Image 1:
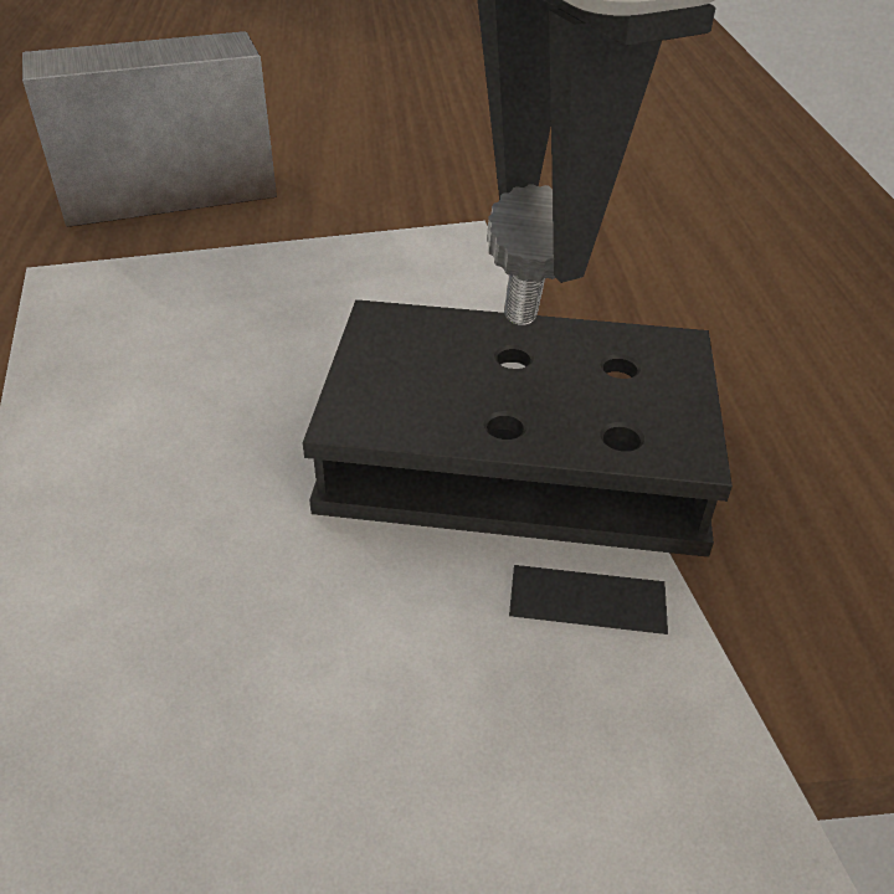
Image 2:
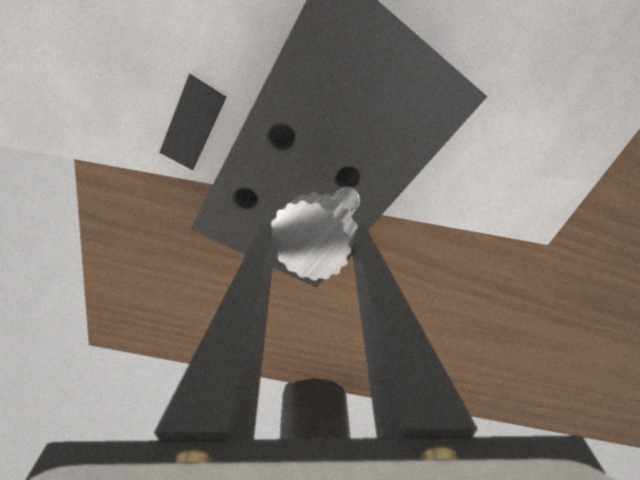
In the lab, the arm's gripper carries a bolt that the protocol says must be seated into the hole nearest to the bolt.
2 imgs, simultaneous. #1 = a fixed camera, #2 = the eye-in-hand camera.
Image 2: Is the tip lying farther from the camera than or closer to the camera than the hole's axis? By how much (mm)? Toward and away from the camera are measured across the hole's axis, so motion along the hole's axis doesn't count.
closer, 0.8 mm

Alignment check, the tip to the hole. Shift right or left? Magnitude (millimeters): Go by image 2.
right, 2.2 mm

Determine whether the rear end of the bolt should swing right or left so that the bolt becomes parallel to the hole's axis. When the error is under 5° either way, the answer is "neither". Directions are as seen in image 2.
right

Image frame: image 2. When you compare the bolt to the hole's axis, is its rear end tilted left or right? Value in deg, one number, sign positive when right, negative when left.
-18

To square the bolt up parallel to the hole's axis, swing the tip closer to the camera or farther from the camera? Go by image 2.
closer

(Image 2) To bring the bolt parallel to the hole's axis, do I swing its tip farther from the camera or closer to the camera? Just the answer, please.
closer
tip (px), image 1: (520, 311)
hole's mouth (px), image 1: (513, 356)
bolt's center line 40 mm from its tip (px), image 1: (533, 240)
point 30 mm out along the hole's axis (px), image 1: (519, 286)
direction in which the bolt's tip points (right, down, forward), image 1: [-0.02, 0.41, 0.91]
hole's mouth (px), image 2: (348, 179)
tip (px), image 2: (347, 198)
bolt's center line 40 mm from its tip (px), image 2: (317, 232)
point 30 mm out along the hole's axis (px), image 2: (354, 209)
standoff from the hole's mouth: 21.1 mm
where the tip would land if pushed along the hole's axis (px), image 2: (343, 178)
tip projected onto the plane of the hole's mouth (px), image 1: (516, 360)
